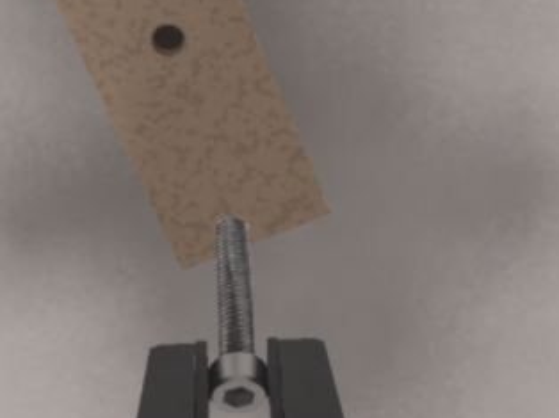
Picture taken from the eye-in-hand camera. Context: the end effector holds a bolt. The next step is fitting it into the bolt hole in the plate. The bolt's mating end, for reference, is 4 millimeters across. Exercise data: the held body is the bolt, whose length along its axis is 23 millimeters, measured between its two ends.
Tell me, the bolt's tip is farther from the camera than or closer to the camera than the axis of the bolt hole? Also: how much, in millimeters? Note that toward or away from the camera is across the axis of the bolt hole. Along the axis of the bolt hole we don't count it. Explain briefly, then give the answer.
Tip at [232, 227], bolt hole at [168, 41]
Gap along the axis ≈ 39.1 mm
Pushed straight in, it lands at [224, 97]
Its miss has a component of 55.8 px farther from the camera
Scale that way ≈ 6.29 px/mm
Offset = 55.8 / 6.29 = 8.9 mm
Answer: Farther, 8.9 mm
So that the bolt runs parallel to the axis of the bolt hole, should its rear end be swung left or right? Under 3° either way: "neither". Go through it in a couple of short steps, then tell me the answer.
Tip at [232, 227]
20 mm back along its center line: [237, 372]
If it were straight, that would be at [238, 325]
The difference has a component of 0.5 px right
At about 9.74 px/mm, that's 0.5 / 9.74 = 0.1 mm
Its rear end leans asin(0.1 / 20) = 0° that way
Answer: neither
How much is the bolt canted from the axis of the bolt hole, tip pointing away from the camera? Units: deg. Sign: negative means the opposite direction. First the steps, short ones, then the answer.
Tip at [232, 227]
20 mm back along its center line: [237, 372]
If it were straight, that would be at [238, 325]
The difference has a component of 52.9 px farther from the camera
At about 8.57 px/mm, that's 52.9 / 8.57 = 6.2 mm
Its rear end leans asin(6.2 / 20) = 18° that way, so its tip points closer to the camera
Answer: -18
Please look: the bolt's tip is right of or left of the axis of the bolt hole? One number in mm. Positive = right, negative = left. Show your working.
Tip at [232, 227], bolt hole at [168, 41]
Gap along the axis ≈ 39.1 mm
Pushed straight in, it lands at [224, 97]
Its miss has a component of 56.6 px right
Scale that way ≈ 6.72 px/mm
Offset = 56.6 / 6.72 = 8.4 mm
Answer: 8.4
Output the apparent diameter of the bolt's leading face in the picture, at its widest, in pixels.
34 px
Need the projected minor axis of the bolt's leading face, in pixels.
24 px
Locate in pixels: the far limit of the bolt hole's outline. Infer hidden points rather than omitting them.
[168, 57]
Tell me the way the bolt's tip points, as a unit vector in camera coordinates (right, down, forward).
[-0.04, -0.53, 0.85]
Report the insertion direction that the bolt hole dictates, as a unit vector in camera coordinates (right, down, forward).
[-0.05, -0.25, 0.97]
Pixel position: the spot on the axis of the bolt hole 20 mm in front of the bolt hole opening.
[164, 94]
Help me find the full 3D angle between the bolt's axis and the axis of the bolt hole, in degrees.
18°
